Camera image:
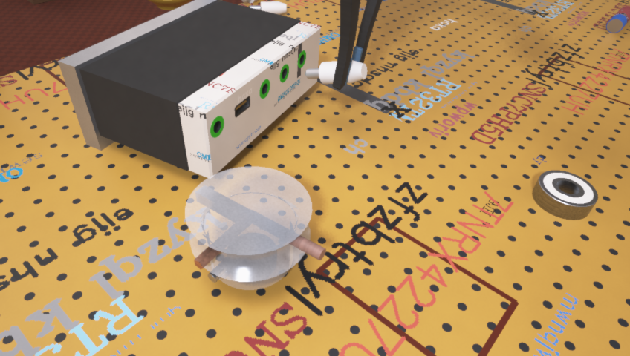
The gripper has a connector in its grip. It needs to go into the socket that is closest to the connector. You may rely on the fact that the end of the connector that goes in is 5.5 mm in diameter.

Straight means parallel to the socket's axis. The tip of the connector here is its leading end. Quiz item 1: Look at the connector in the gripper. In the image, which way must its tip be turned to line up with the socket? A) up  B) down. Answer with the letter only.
A
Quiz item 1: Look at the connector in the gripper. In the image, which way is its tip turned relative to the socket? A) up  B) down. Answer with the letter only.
B
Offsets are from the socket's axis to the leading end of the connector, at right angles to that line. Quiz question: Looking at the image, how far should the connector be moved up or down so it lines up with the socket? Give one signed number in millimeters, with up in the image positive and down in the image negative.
-3 mm
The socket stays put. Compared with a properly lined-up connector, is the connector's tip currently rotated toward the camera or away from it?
The tip is rotated 9° away from the camera.
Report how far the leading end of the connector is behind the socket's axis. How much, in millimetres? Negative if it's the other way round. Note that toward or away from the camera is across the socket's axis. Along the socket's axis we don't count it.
-1
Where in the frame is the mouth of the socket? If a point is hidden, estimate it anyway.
(284, 73)
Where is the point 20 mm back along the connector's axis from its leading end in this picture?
(338, 72)
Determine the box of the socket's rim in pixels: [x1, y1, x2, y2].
[281, 68, 287, 78]
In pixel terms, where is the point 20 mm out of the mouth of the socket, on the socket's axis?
(315, 82)
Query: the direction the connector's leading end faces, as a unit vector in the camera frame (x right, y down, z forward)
[-0.86, -0.08, 0.51]
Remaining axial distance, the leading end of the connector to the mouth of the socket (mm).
14 mm
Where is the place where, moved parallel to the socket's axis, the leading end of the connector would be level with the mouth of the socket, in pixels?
(285, 67)
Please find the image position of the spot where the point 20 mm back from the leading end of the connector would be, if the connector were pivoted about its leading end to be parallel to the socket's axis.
(339, 83)
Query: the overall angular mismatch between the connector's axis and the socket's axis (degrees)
18
